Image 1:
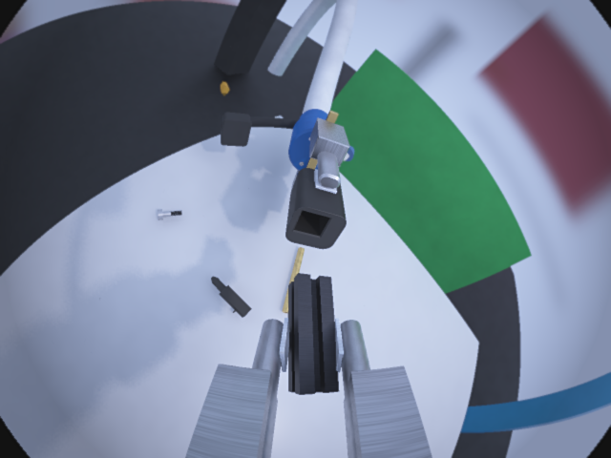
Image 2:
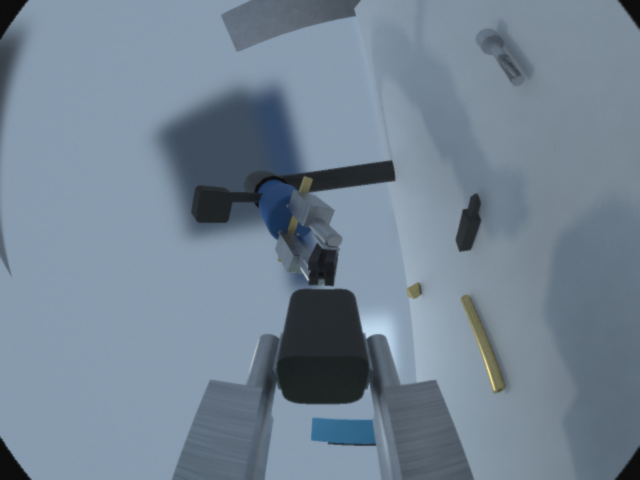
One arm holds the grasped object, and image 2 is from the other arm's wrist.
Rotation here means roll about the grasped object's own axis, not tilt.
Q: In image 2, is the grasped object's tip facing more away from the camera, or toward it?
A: Toward
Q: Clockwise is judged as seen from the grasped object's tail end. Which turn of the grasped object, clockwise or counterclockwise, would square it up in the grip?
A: Counterclockwise
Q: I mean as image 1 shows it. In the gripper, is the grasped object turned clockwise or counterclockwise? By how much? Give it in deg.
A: Clockwise, 20 degrees
